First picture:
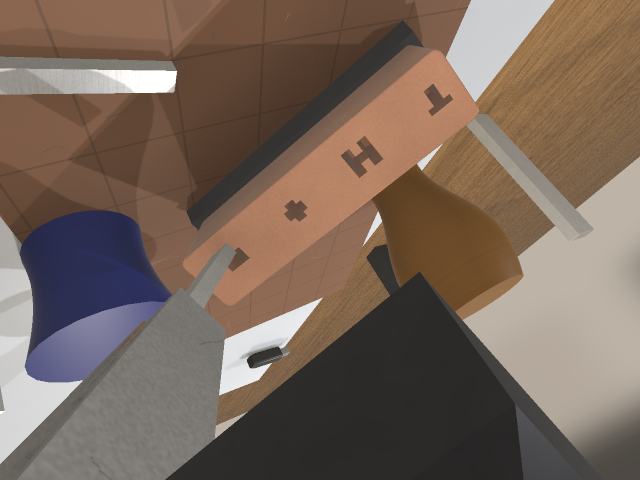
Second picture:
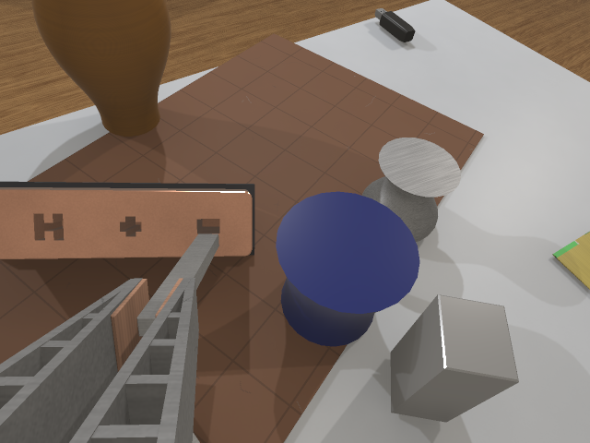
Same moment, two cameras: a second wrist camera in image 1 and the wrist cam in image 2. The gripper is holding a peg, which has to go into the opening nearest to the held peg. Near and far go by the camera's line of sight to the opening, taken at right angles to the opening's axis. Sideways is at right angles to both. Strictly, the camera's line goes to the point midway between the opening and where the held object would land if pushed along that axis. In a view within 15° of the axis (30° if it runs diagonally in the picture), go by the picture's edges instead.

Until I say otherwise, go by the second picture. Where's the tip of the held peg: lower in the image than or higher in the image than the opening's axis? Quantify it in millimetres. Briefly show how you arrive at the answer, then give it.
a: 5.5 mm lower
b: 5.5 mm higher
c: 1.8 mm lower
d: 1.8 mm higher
Tip at [208, 239], opening at [208, 226]
Gap along the axis ≈ 2.9 mm
Pushed straight in, it lands at [209, 238]
Its miss has a component of 12.5 px down in the image
Scale that way ≈ 2.27 px/mm
Offset = 12.5 / 2.27 = 5.5 mm
=> a
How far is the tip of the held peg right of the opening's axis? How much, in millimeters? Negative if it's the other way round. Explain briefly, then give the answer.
Tip at [208, 239], opening at [208, 226]
Gap along the axis ≈ 2.9 mm
Pushed straight in, it lands at [209, 238]
Its miss has a component of 0.6 px right
Scale that way ≈ 2.33 px/mm
Offset = 0.6 / 2.33 = 0.3 mm
=> 0.3
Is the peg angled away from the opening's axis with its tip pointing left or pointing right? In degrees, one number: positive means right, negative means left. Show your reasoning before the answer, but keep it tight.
Tip at [208, 239]
30 mm back along its center line: [193, 264]
If it were straight, that would be at [202, 251]
The difference has a component of 9.8 px left
At about 2.84 px/mm, that's 9.8 / 2.84 = 3.5 mm
Its back end leans asin(3.5 / 30) = 7° that way, so its tip points right
=> 7
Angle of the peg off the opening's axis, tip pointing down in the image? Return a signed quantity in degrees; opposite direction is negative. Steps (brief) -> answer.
Tip at [208, 239]
30 mm back along its center line: [193, 264]
If it were straight, that would be at [202, 251]
The difference has a component of 12.7 px down in the image
At about 2.74 px/mm, that's 12.7 / 2.74 = 4.6 mm
Its back end leans asin(4.6 / 30) = 9° that way, so its tip points up in the image
=> -9
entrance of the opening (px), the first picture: [235, 259]
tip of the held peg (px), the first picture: [224, 254]
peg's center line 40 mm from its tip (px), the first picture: [199, 291]
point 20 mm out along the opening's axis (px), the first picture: [227, 285]
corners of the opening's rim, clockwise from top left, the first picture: [221, 261], [238, 247], [249, 257], [232, 271]
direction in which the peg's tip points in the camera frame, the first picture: [-0.02, -0.26, 0.97]
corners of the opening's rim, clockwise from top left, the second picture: [196, 218], [219, 218], [220, 233], [197, 233]
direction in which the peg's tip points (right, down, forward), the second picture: [-0.02, -0.26, 0.97]
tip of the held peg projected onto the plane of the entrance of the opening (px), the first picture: [225, 250]
